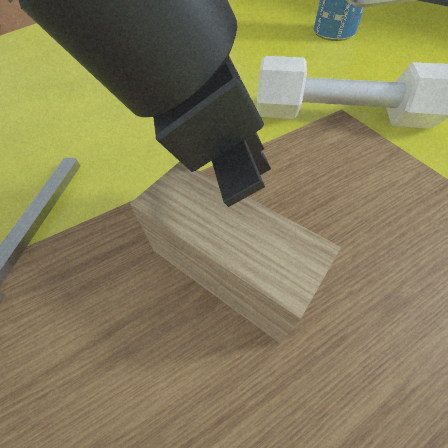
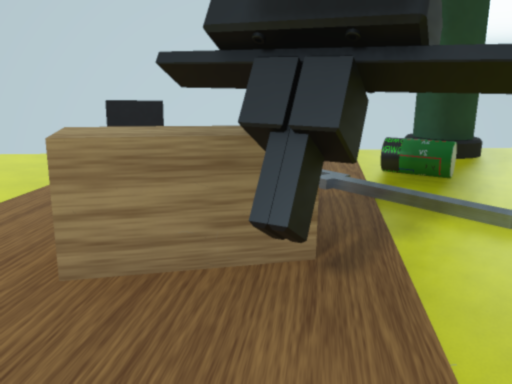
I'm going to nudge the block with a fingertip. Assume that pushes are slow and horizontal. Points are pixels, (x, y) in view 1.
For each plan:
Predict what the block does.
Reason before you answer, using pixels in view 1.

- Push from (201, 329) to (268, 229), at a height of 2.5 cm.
Center of mass: (228, 249)
Looking along the push, its line passes 1.3 cm right of the center of mass.
Pushing on the right turns it counterclockwise.
Answer: It slides, and turns counterclockwise by about 35° (seen from above).
